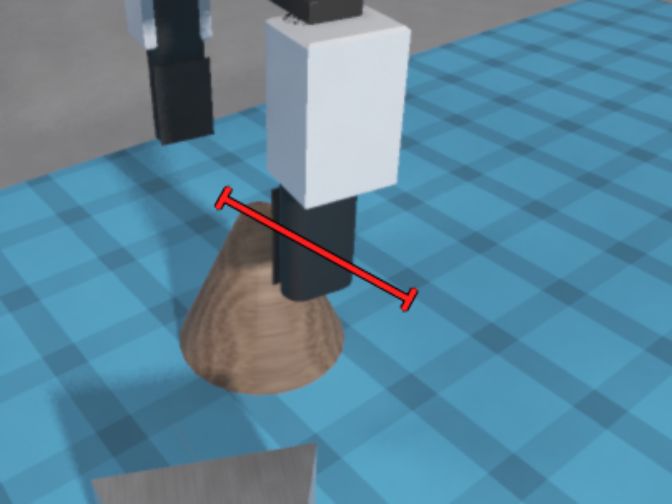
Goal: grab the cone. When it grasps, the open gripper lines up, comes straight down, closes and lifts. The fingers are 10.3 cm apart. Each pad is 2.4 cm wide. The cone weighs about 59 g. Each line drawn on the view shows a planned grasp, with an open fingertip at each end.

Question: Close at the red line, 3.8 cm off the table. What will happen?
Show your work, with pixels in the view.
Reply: Open fingertips: [223, 197] and [409, 299]
Way in: clear.
The fingers overlap it by 1.5 cm from their tips.
They meet a corner or a slope.
That's too steep for friction to hold.
Answer: It slips out as the fingers close.
